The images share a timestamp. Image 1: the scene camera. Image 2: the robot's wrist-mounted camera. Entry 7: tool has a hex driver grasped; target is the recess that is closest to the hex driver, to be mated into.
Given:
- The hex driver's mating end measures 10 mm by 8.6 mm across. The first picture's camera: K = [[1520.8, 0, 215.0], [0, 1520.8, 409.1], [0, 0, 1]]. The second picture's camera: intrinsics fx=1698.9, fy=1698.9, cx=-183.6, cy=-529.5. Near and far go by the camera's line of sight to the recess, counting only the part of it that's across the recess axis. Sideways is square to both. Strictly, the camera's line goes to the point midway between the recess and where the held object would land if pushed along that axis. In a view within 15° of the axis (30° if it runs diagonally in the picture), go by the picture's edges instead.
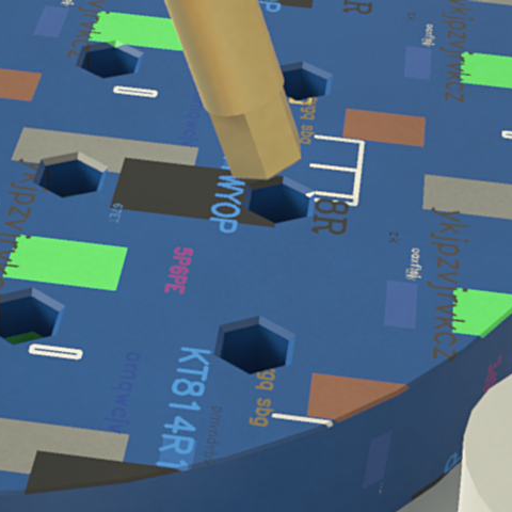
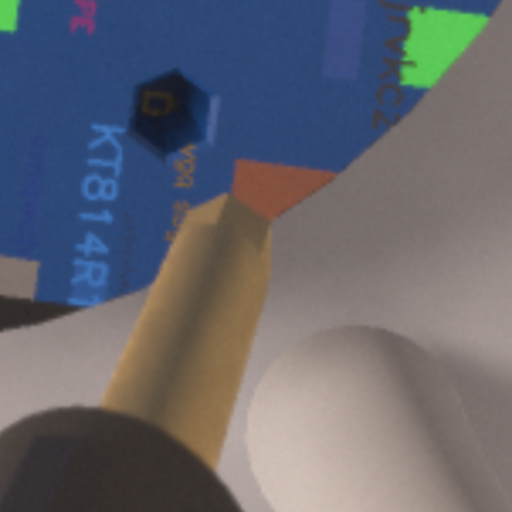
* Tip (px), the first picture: x=267, y=160
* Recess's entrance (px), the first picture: x=254, y=344
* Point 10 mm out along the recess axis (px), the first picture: x=259, y=289
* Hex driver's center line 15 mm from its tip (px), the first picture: x=230, y=55
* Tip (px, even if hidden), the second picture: x=229, y=239
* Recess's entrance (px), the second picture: x=173, y=115
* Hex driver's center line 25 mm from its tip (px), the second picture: x=193, y=336
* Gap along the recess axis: 32 mm
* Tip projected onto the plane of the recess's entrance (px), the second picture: x=169, y=124
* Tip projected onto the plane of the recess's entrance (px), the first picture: x=251, y=349
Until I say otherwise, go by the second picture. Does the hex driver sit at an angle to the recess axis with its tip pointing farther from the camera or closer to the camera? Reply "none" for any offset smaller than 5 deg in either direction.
Farther
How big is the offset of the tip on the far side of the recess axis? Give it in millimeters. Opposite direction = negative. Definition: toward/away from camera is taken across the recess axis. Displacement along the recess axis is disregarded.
1
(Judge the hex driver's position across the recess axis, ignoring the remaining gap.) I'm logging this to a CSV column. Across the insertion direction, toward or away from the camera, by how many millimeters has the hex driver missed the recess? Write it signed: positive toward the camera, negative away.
-1
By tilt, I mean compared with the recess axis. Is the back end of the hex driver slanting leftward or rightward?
It slants leftward.
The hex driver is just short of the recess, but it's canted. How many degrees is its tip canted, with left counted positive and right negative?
-16°
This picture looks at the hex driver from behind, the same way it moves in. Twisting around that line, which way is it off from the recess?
Counterclockwise.
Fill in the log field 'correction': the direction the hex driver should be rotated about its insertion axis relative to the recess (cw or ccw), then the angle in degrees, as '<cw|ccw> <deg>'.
cw 8
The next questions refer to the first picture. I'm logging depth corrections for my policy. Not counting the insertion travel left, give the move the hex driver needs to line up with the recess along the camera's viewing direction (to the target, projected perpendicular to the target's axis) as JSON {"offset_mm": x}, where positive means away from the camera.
{"offset_mm": 1}
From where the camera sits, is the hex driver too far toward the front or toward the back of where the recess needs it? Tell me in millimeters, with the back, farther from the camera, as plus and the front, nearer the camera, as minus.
-1 mm
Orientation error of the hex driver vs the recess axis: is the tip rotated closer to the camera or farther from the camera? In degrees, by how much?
2 deg closer
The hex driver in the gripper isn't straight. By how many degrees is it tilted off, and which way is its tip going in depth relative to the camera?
2°, tip toward the camera
